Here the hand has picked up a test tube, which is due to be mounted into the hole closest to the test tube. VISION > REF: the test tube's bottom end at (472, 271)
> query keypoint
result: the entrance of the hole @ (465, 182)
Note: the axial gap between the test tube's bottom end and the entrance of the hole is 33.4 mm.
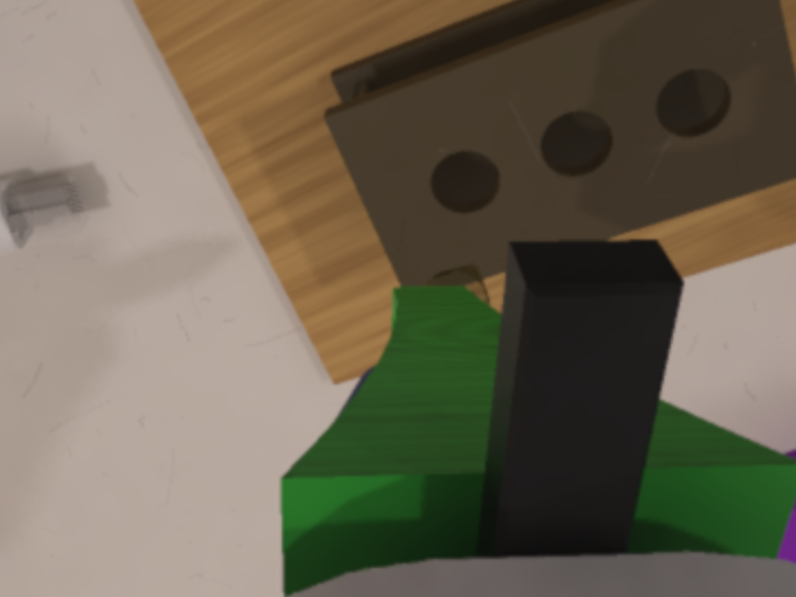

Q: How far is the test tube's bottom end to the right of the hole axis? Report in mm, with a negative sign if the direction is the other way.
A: -1

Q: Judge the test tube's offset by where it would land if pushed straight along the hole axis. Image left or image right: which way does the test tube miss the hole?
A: Image left

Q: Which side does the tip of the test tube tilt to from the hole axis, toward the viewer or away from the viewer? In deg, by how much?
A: 4.1° away

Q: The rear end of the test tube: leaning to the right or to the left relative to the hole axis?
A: left

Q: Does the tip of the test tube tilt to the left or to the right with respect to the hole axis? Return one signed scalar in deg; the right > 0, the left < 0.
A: 17.7
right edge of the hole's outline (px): (500, 178)
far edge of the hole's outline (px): (469, 212)
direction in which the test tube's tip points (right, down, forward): [0.36, -0.46, 0.81]
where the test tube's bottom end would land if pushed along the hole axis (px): (461, 182)
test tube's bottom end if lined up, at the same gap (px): (476, 271)
